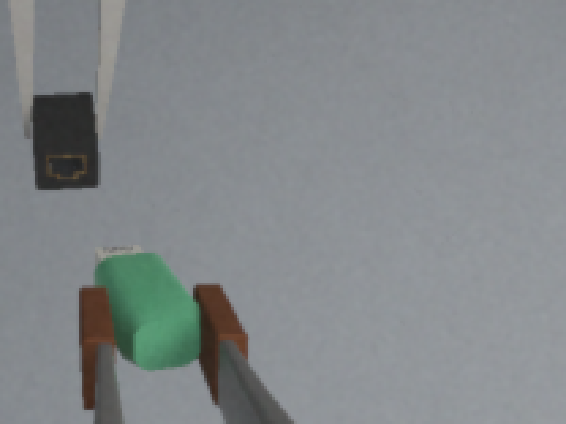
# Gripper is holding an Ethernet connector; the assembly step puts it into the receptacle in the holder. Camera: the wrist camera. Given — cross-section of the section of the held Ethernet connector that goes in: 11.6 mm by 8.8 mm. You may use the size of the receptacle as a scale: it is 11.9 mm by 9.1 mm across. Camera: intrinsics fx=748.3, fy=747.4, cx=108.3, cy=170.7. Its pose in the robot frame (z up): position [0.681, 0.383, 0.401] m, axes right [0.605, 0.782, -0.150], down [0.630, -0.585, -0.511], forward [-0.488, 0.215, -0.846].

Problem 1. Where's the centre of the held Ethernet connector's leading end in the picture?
(117, 258)

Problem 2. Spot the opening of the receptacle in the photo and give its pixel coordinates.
(66, 165)

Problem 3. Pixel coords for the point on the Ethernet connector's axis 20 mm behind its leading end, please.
(134, 288)

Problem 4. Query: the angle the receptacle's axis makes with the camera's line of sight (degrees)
38

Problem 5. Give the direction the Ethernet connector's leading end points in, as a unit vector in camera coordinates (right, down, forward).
[-0.20, -0.25, 0.95]

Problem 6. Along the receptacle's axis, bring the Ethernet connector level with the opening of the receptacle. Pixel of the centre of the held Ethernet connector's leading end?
(97, 112)

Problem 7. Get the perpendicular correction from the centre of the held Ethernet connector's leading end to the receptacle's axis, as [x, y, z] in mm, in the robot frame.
[-1.8, -16.0, -17.9]

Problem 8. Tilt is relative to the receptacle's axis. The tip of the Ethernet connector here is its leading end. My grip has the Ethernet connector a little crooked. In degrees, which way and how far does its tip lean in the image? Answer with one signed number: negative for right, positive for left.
8°

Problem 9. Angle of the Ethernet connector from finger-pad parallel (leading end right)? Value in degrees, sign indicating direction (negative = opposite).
-8

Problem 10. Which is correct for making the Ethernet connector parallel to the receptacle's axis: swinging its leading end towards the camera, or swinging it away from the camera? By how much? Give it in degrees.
23° towards

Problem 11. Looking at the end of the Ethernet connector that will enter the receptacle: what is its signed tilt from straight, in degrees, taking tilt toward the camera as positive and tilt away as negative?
-23°

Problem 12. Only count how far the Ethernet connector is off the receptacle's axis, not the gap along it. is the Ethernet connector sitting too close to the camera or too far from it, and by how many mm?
too close to the camera, 20.7 mm

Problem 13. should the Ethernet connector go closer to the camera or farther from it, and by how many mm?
farther from the camera, 20.7 mm

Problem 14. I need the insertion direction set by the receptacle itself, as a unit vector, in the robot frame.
[-0.82, 0.46, -0.33]
